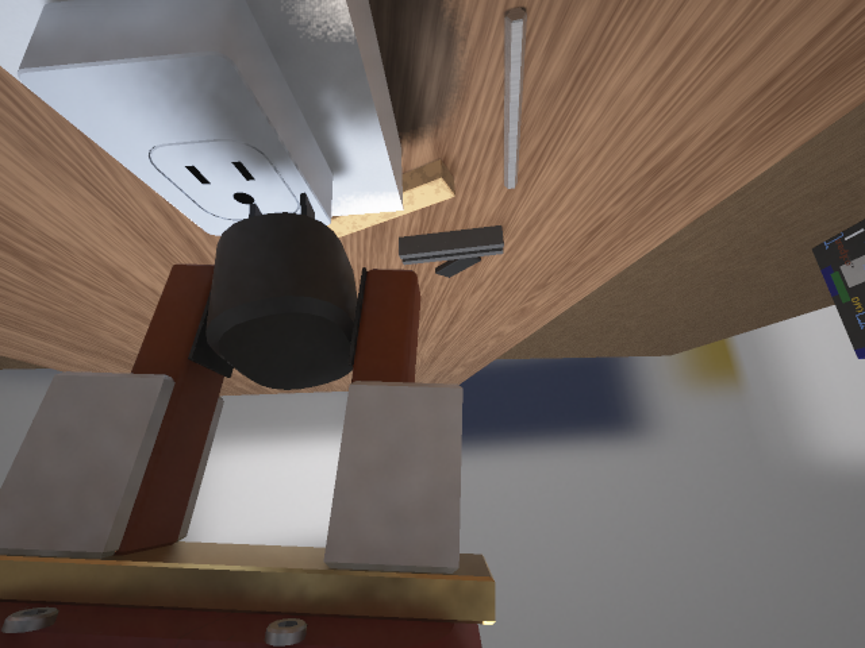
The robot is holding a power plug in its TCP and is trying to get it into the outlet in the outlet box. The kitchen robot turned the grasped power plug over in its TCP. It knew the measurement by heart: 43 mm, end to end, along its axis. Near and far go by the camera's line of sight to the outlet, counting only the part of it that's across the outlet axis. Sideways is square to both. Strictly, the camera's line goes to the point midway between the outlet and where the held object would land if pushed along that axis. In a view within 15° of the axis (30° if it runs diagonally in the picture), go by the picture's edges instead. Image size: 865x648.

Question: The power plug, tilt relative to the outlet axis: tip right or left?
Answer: Left
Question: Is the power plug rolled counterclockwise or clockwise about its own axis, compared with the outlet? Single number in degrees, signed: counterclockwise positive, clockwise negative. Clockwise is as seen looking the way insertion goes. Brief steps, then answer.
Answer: Across its tip, its midline runs from (265, 227) to (317, 216)
Matched to the outlet, that would run from (265, 228) to (316, 216)
So it's rolled about 1° clockwise
Answer: -1
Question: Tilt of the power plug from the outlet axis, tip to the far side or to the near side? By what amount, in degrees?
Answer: 19° to the far side
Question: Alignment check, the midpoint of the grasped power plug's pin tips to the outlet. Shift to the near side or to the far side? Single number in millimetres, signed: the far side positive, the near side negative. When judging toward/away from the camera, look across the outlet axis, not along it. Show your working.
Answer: Tip at (291, 222), outlet at (232, 185)
Gap along the axis ≈ 14.1 mm
Pushed straight in, it lands at (294, 179)
Its miss has a component of 20.6 px to the near side
Scale that way ≈ 2.15 px/mm
Offset = 20.6 / 2.15 = 9.6 mm
Answer: 9.6
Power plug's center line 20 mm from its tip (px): (292, 275)
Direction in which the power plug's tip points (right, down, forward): [-0.25, -0.80, 0.54]
